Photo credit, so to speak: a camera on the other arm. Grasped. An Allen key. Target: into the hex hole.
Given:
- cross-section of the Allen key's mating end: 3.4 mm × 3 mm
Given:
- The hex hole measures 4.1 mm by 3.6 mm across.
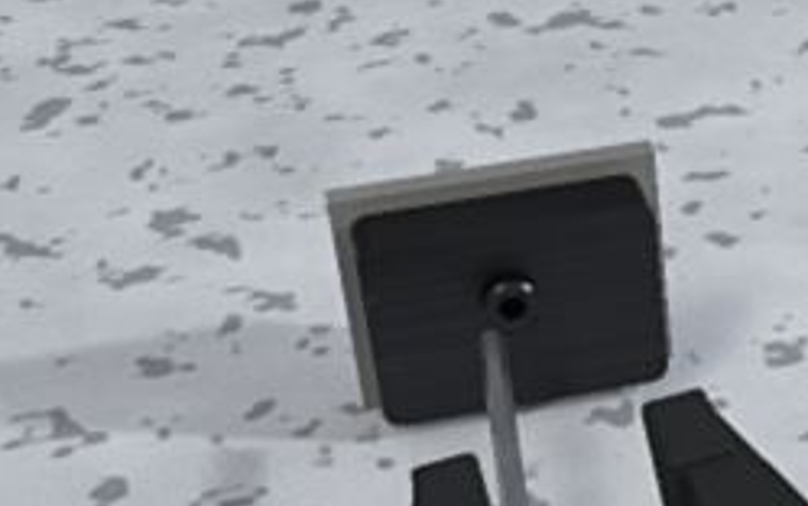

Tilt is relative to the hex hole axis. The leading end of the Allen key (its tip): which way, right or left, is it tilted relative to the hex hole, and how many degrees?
Right, 4°
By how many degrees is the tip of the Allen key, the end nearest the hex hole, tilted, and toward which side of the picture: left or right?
4° to the right
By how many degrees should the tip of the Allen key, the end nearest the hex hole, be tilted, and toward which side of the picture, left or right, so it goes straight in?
4° to the left
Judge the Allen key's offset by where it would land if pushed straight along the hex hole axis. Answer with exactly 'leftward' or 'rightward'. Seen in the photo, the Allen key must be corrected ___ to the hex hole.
rightward
